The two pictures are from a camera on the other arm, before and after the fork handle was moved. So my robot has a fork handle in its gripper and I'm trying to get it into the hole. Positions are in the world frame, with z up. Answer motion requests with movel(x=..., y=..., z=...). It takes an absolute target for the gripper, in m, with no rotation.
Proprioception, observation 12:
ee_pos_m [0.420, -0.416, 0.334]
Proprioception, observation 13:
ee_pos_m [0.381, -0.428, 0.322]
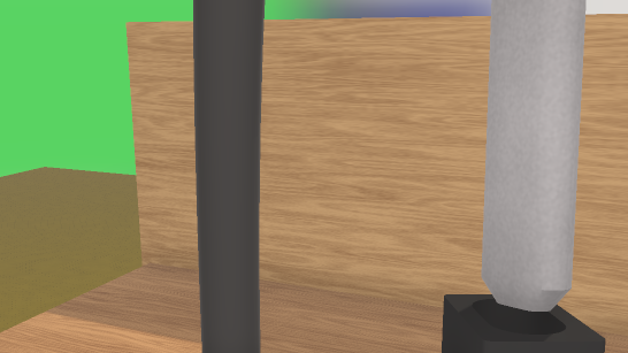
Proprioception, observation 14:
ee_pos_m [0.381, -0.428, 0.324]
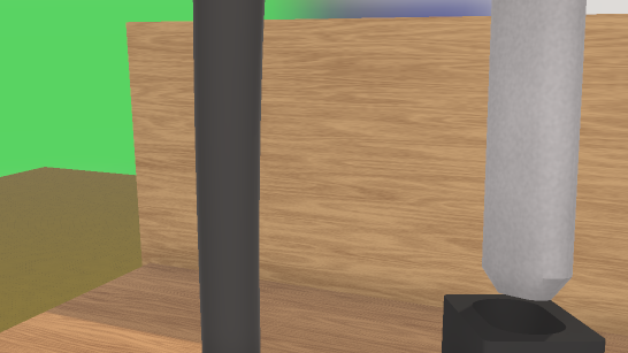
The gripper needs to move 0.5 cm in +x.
movel(x=0.386, y=-0.428, z=0.324)
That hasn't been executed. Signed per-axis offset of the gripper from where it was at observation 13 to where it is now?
[0.000, 0.000, 0.002]
